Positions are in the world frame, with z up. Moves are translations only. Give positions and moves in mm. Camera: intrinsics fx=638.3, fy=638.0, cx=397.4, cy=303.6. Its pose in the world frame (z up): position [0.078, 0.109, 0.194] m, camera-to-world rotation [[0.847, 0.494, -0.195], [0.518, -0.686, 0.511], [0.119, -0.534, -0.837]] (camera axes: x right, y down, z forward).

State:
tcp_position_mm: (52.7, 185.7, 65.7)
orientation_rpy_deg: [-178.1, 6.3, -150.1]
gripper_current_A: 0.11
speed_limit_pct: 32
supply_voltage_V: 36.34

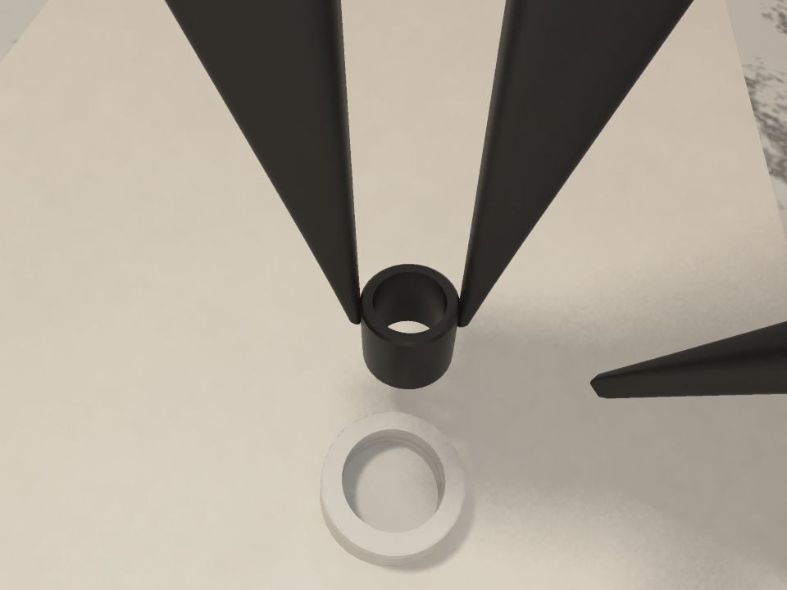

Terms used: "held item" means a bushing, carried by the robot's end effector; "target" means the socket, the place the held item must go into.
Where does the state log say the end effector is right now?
(52.7, 185.7, 65.7)
